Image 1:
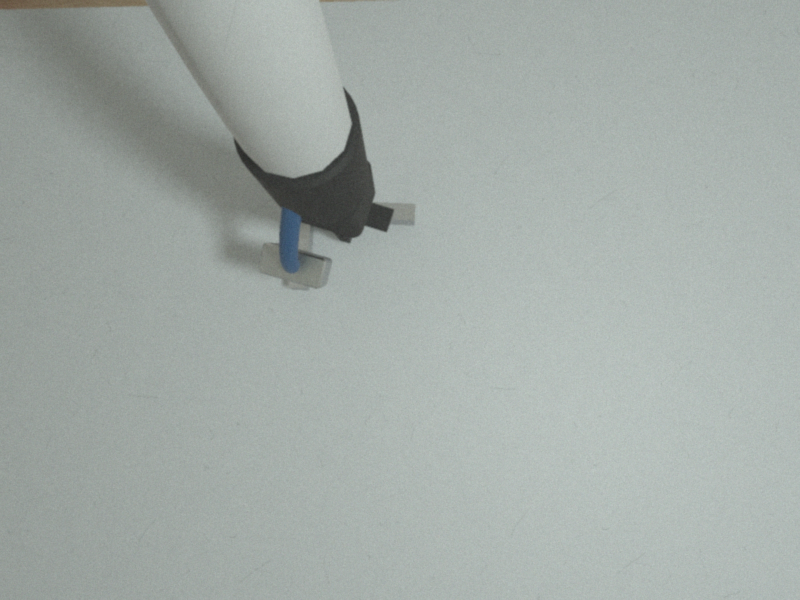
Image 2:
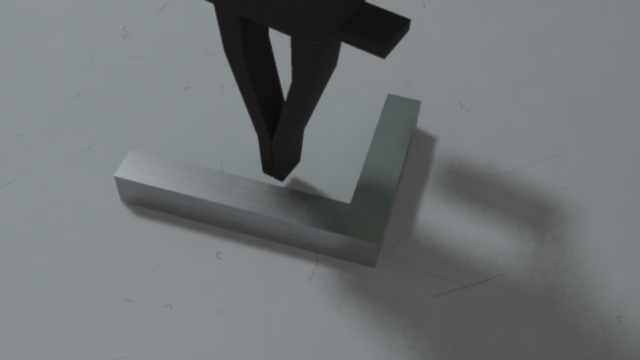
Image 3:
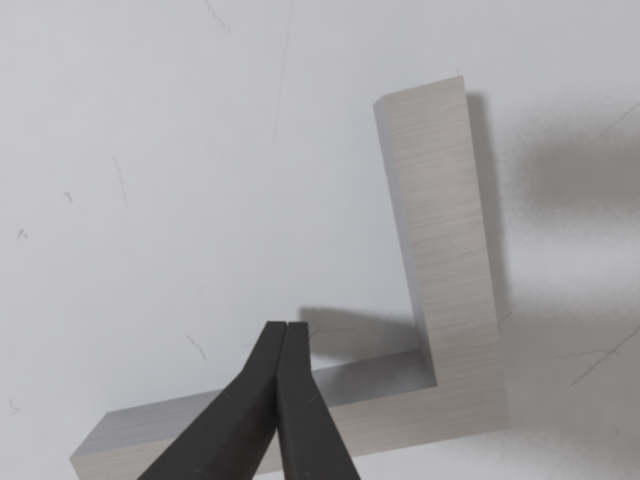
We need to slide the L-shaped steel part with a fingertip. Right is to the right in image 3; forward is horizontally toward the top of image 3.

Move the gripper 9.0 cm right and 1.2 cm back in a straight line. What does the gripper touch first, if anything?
The L-shaped steel part
